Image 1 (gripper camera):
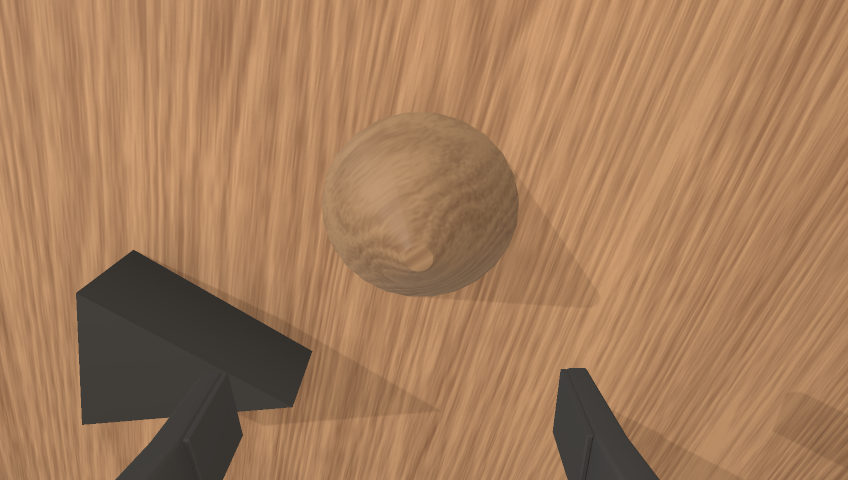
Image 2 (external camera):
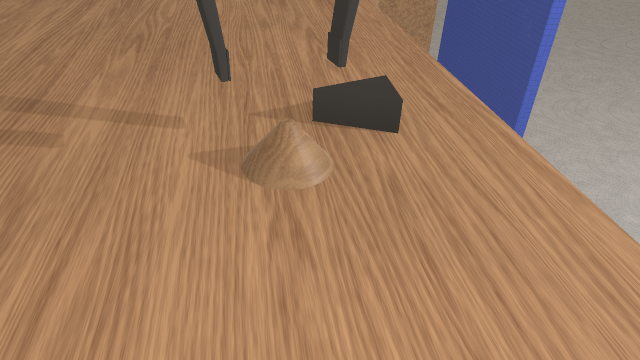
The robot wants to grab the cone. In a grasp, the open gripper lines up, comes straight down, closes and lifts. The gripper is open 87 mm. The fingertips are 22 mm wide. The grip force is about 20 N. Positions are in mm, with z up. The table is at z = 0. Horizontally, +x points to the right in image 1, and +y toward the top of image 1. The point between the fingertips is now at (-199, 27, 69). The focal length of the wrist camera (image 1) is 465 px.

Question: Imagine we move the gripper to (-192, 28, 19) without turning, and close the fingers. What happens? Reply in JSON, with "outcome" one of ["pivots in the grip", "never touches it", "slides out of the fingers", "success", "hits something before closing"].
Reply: {"outcome": "slides out of the fingers"}
